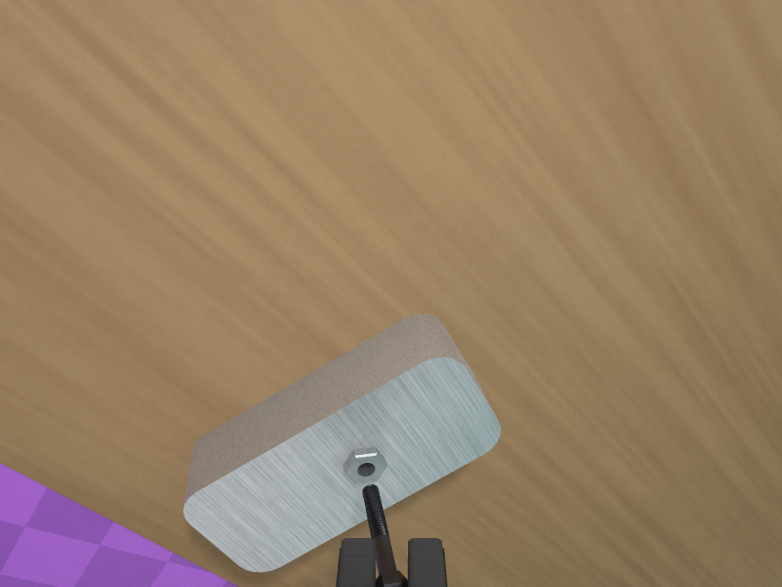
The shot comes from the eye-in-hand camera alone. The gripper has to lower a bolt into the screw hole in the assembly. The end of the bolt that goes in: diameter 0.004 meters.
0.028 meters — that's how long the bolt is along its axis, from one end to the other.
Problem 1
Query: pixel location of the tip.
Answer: [370, 490]

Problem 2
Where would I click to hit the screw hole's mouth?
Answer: [366, 469]

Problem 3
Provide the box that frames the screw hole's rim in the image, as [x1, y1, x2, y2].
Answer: [357, 462, 375, 476]

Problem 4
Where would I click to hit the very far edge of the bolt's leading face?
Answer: [371, 495]

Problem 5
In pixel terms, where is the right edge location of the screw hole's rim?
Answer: [375, 467]

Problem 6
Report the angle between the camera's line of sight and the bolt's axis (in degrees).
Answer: 47°

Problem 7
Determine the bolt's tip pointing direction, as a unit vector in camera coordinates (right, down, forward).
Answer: [-0.19, -0.46, 0.87]

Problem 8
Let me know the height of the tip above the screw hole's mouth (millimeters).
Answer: 6.6 mm

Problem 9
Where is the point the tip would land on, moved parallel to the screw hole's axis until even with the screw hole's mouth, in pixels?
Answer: [366, 469]

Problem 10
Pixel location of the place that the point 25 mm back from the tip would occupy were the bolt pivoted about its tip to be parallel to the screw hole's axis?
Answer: [390, 583]
